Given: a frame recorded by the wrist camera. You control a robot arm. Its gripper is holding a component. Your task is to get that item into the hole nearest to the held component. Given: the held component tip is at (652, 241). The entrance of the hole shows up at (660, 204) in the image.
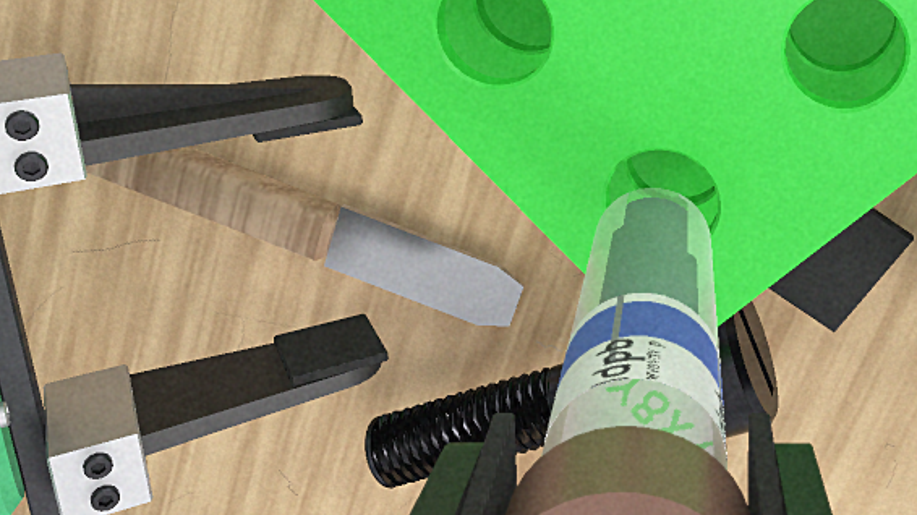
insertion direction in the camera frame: [0.11, -0.31, 0.94]
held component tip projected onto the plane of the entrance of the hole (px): (660, 218)
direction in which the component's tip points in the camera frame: [0.00, -0.23, 0.97]
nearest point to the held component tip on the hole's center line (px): (653, 227)
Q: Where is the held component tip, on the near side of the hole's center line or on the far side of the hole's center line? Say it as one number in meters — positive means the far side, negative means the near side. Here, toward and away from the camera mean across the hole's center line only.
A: 0.0029
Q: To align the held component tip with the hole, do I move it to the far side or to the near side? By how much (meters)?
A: near side, 0.0029 m
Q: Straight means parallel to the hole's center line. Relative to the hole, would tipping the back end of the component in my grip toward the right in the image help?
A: No
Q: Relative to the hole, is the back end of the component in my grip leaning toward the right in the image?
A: Yes
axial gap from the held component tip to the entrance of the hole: 0.0119 m
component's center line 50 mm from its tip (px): (644, 349)
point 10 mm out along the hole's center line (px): (654, 223)
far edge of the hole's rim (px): (644, 253)
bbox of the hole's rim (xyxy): [605, 151, 717, 256]
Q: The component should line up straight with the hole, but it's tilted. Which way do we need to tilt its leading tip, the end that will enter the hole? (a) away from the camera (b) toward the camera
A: b
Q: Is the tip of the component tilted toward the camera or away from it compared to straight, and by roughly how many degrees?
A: Away from the camera, 7°
